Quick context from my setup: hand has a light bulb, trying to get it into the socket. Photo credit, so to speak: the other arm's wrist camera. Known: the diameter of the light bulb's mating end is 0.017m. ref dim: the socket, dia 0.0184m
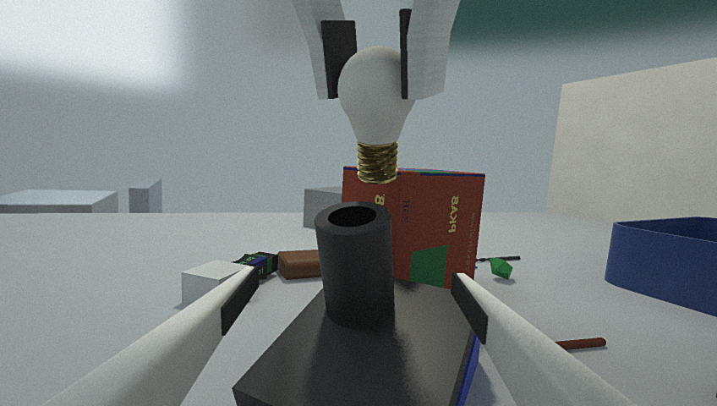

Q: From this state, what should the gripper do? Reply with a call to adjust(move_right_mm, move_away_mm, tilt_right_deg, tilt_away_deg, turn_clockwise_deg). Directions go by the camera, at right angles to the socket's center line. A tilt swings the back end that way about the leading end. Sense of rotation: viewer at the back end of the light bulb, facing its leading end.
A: adjust(-11.0, -23.0, -3, 5, 0)
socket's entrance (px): (352, 215)
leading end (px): (377, 176)
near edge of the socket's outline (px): (352, 226)
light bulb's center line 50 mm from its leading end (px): (377, 47)
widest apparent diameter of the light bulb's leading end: 37 px
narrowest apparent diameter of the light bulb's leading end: 15 px
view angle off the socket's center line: 65°
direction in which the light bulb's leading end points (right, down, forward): [0.04, 0.87, 0.49]
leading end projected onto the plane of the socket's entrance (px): (378, 191)
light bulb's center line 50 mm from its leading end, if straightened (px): (370, 47)
